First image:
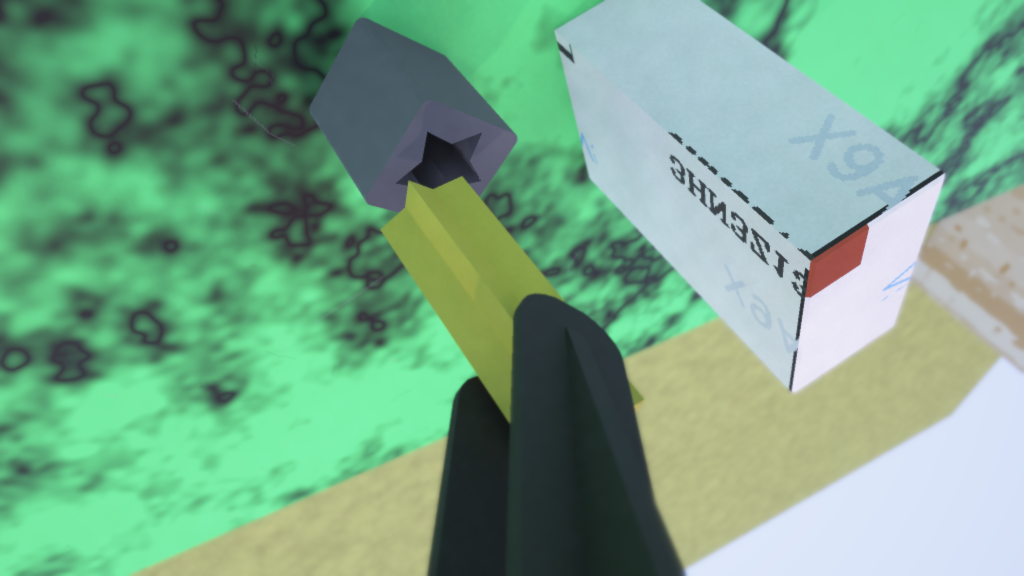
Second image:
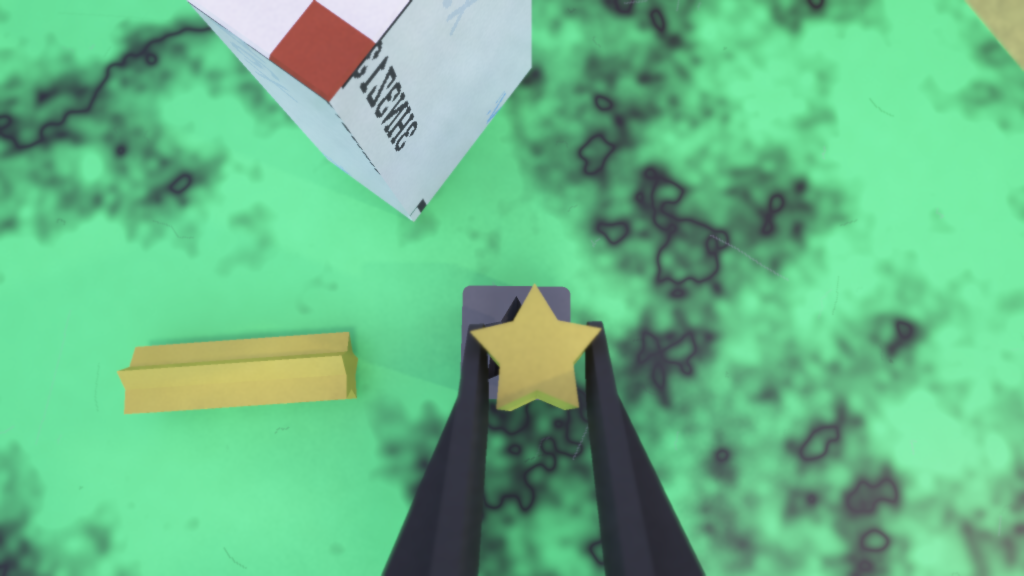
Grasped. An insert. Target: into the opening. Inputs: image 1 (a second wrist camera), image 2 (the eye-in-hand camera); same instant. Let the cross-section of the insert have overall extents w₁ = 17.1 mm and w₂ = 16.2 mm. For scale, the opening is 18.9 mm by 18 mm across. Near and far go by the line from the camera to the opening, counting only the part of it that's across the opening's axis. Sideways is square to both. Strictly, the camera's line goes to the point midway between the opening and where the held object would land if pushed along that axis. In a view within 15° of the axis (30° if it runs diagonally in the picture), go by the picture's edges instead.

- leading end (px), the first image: (426, 212)
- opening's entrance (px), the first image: (443, 168)
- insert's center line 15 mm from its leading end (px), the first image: (467, 266)
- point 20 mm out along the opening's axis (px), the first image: (493, 234)
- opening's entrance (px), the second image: (515, 342)
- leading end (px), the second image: (536, 373)
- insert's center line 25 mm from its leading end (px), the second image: (536, 365)
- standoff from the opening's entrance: 10.0 mm
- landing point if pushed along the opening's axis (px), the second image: (536, 374)
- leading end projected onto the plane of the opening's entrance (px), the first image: (404, 179)
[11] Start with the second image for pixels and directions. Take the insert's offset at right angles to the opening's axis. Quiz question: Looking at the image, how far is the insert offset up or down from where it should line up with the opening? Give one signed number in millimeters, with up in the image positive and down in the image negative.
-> -6.8 mm
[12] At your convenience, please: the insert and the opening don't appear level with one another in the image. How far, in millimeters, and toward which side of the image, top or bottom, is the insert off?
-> Toward the bottom, 6.8 mm
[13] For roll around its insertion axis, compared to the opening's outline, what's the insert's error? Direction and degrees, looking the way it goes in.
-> Counterclockwise 2.1°
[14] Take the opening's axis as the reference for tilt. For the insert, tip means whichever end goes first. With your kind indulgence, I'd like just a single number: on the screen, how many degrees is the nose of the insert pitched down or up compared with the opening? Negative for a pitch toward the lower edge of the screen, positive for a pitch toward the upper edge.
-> -1.8°
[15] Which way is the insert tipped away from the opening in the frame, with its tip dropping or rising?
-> dropping
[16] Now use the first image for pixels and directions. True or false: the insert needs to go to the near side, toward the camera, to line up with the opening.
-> False
